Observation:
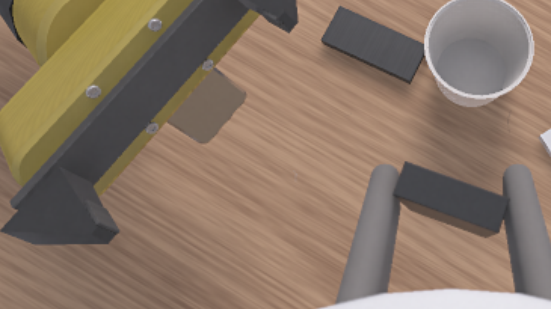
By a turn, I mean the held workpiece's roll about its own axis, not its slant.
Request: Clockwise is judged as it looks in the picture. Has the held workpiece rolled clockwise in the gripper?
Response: yes
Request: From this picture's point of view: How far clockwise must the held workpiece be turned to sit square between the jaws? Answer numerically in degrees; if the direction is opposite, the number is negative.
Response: -20
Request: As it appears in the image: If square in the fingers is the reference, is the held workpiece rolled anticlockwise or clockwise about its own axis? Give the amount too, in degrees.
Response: 20° clockwise
